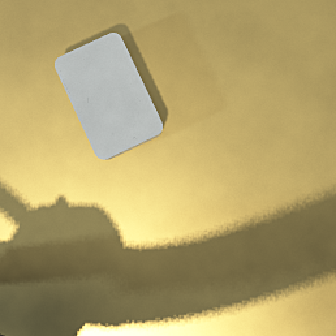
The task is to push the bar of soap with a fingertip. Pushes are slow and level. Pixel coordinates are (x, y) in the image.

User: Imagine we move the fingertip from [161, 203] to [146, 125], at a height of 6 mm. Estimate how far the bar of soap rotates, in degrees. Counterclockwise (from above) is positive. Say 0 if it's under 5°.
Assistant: 14
